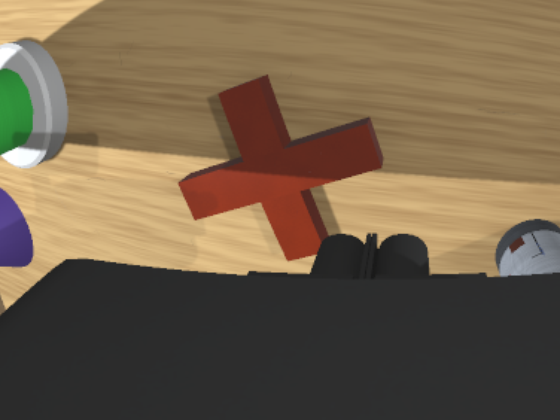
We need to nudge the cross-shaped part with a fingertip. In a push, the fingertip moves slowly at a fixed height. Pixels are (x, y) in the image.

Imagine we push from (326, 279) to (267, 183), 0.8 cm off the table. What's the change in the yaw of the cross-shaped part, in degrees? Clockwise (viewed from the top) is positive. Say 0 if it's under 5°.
20
